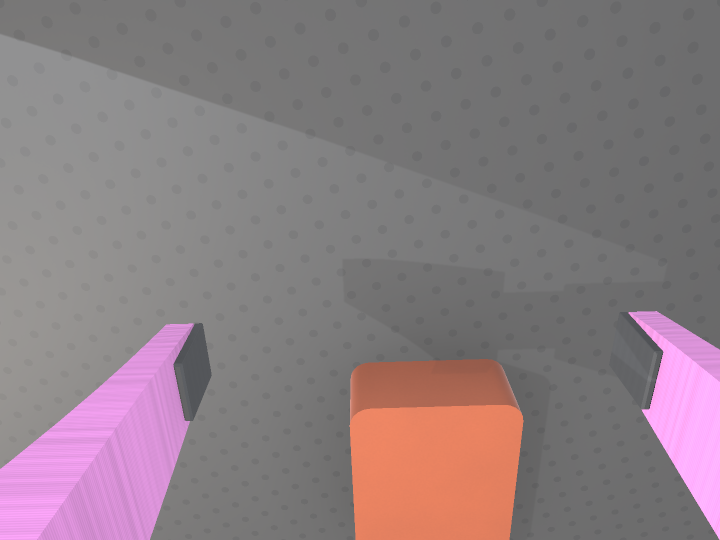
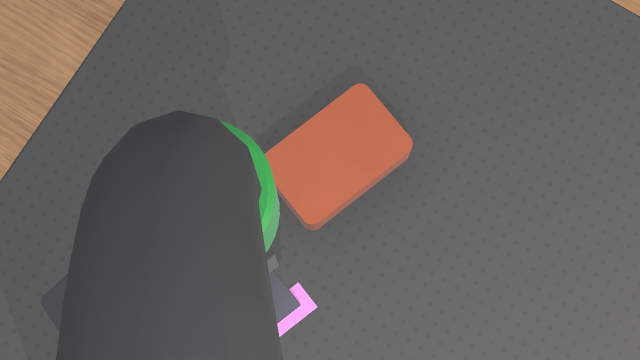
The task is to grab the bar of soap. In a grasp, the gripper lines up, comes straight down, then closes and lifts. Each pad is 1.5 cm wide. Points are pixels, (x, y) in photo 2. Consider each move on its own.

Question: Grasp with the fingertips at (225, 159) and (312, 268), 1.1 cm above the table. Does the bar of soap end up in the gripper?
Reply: No

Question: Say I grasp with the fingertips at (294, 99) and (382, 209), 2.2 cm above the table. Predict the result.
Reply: It's held firmly, and lifts cleanly.

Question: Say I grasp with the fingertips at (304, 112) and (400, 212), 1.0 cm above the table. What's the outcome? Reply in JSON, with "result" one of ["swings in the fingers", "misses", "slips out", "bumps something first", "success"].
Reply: {"result": "success"}

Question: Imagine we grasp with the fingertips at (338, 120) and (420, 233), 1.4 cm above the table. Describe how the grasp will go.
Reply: A finger hits the bar of soap on the way in.

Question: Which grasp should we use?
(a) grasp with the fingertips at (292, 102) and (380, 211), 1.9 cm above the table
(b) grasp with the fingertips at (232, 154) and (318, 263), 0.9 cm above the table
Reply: (a)

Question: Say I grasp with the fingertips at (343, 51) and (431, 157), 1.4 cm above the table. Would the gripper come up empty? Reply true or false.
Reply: true

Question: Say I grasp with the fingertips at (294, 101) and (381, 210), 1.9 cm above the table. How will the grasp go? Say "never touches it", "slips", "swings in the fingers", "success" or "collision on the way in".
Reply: success

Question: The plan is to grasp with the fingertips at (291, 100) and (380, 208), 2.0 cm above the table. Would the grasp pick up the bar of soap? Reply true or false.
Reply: true

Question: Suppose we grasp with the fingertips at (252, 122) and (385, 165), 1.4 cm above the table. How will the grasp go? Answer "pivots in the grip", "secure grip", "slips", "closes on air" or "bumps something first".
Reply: bumps something first

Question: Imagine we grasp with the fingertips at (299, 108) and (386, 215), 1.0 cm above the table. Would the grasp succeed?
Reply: Yes.
